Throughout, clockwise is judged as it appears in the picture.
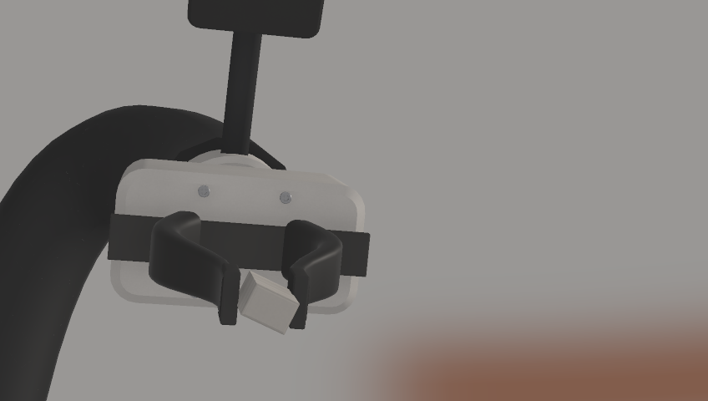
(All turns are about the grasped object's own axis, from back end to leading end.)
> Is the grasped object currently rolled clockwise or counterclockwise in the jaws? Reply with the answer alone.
clockwise
